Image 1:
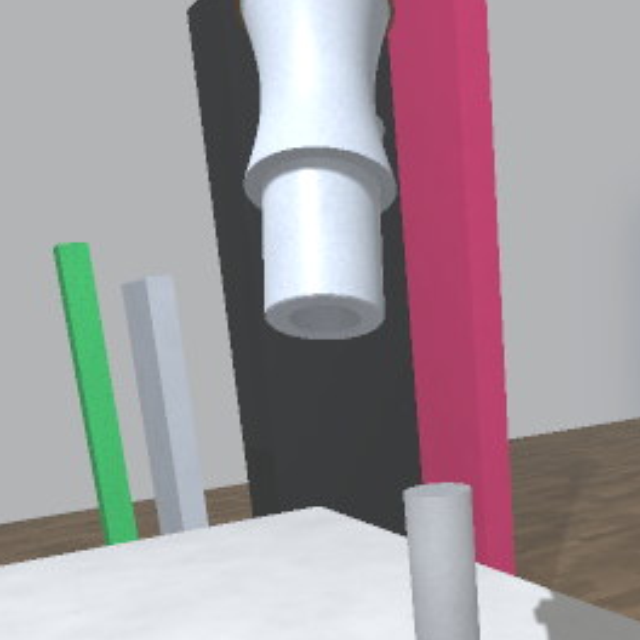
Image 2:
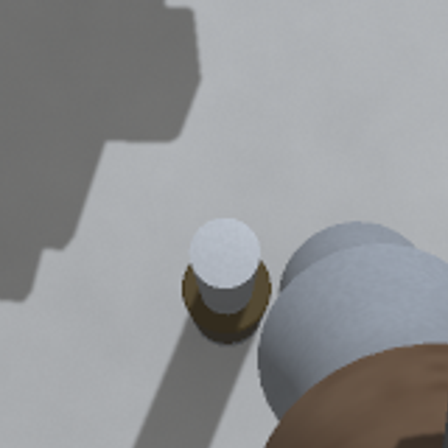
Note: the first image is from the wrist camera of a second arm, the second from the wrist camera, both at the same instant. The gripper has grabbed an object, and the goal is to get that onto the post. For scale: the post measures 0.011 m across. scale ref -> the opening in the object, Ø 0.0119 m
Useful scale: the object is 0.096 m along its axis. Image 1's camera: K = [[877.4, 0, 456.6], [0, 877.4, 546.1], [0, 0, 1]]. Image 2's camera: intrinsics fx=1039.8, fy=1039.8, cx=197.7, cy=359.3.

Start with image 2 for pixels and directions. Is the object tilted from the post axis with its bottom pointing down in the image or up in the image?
up
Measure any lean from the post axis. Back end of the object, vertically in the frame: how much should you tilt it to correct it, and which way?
22°, up
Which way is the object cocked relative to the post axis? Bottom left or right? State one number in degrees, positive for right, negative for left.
1
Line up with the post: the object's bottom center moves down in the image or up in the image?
up
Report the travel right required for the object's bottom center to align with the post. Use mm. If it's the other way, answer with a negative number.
-17
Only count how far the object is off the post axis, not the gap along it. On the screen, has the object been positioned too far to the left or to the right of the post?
It has been positioned too far to the right.
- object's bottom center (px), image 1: [325, 319]
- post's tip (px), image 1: [437, 489]
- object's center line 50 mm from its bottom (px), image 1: [316, 40]
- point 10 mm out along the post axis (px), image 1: [432, 428]
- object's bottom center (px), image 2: [354, 295]
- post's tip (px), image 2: [224, 253]
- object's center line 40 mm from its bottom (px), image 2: [398, 425]
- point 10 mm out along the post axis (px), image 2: [224, 244]
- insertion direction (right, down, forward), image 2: [0.03, 0.03, 1.00]
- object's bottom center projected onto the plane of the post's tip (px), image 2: [333, 311]
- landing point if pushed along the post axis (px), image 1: [342, 485]
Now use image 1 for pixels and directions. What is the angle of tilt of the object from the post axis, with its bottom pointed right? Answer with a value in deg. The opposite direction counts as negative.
-3
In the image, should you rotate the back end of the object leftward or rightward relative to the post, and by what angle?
Leftward, 3°
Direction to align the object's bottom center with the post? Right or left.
right
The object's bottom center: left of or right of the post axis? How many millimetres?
left, 16 mm
